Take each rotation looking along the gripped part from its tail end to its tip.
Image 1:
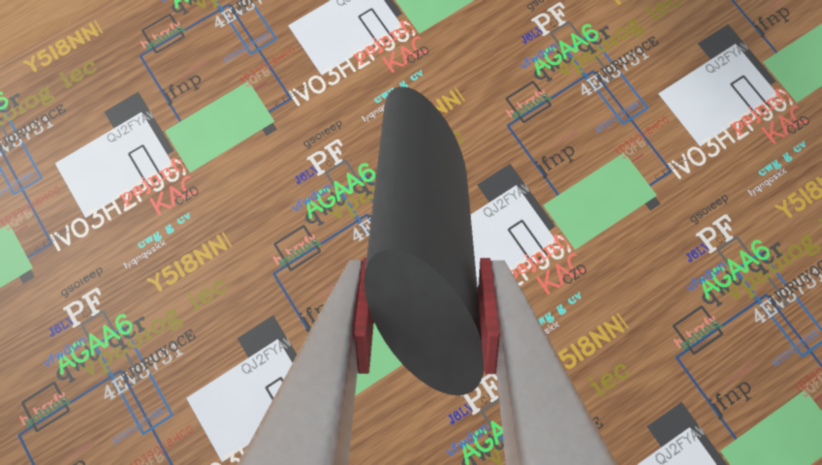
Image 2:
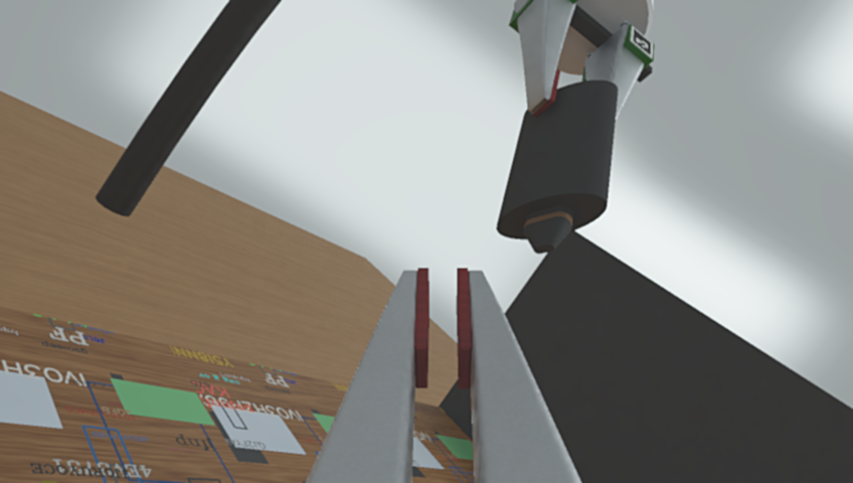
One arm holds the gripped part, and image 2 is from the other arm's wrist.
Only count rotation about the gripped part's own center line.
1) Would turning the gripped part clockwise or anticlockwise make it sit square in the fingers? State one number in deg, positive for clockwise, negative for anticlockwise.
22
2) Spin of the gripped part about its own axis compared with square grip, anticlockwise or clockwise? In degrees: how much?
Anticlockwise, 22°
